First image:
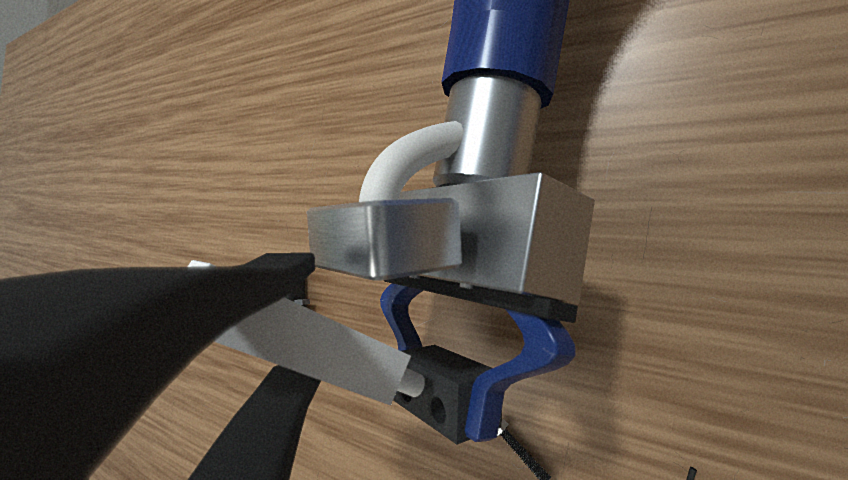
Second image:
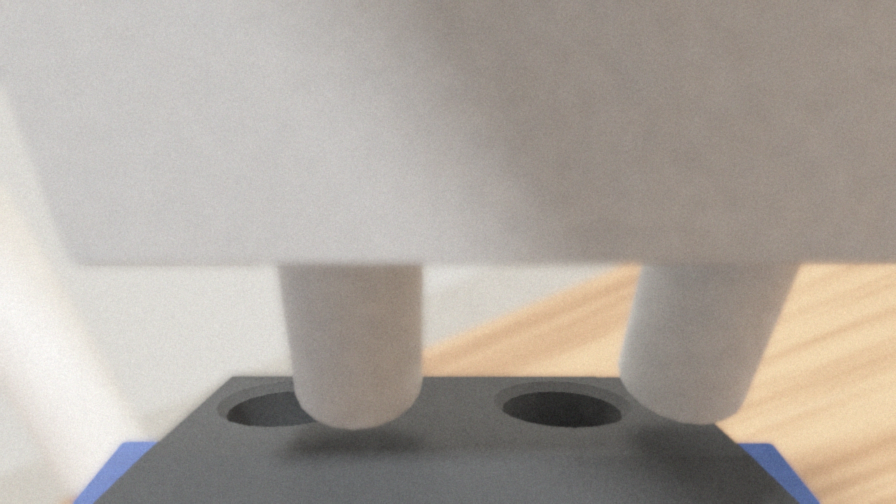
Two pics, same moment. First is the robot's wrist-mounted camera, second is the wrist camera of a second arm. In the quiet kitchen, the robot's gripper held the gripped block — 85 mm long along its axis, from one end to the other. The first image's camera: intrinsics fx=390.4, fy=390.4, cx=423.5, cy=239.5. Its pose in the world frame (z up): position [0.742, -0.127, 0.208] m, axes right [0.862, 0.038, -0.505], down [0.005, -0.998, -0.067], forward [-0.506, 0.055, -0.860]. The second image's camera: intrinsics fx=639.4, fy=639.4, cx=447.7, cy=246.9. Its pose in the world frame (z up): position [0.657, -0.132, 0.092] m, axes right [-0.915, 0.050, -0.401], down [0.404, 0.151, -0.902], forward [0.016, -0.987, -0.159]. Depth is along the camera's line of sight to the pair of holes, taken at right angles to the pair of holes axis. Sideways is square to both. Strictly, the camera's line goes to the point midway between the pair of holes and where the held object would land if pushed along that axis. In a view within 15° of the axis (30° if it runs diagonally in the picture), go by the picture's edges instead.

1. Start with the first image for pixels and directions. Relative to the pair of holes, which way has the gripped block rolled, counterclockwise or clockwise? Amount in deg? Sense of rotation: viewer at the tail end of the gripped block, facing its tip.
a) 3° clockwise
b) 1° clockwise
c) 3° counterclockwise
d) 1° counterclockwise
c

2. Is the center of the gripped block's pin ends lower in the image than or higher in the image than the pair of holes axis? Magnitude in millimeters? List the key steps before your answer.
Tip at (402, 378), pair of holes at (419, 400)
Gap along the axis ≈ 3.8 mm
Pushed straight in, it lands at (410, 376)
Its miss has a component of 25.3 px up in the image
Scale that way ≈ 2.69 px/mm
Offset = 25.3 / 2.69 = 9.4 mm
So: Higher, 9.4 mm

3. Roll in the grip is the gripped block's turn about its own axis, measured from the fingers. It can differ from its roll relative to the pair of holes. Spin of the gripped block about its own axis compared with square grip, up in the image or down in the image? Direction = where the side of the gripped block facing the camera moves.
Up

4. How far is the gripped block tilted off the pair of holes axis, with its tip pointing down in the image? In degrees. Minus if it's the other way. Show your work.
Tip at (402, 378)
50 mm back along its center line: (290, 331)
If it were straight, that would be at (271, 408)
The difference has a component of 69.2 px up in the image
At about 3.15 px/mm, that's 69.2 / 3.15 = 22.0 mm
Its tail end leans asin(22.0 / 50) = 26° that way, so its tip points down in the image
So: 26

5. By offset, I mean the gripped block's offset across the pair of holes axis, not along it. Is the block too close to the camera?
No.
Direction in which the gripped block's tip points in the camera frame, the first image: [0.72, 0.49, 0.50]
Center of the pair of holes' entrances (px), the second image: (424, 401)
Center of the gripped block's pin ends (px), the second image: (520, 383)
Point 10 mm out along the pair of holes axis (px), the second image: (424, 276)
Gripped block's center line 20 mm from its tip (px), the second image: (557, 101)
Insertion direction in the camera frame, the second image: [0.00, 1.00, 0.10]
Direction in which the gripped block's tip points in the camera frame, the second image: [-0.03, 0.83, 0.56]
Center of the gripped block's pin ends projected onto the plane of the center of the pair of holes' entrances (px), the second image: (520, 437)
